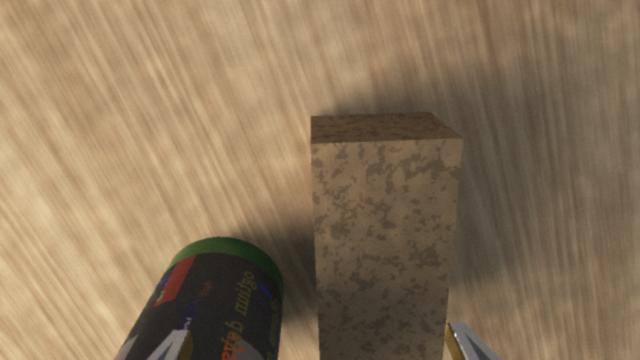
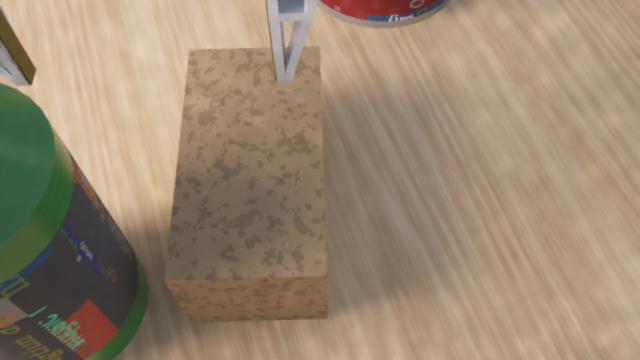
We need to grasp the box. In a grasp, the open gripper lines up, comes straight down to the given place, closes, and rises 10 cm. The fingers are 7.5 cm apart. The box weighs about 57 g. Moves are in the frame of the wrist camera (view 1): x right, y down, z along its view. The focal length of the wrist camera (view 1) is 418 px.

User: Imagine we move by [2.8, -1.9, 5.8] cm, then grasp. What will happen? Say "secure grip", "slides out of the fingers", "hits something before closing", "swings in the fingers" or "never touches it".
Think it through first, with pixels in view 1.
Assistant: Open fingertips: [296, 244] and [468, 240]
Their height above the table: 2.3 cm
Way in: clear.
The fingers overlap it by 2.0 cm from their tips.
Width at the pads: 5.2 cm
Once gripped, the pads press on it head-on.
Weight: about 57 g
Center of mass: [375, 236], 0.2 cm horizontally from the middle of where it's gripped
The pads can hold that.
Answer: secure grip

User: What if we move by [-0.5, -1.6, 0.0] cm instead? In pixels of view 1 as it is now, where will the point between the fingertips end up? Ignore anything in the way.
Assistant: [303, 281]

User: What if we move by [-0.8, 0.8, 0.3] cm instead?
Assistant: [294, 358]
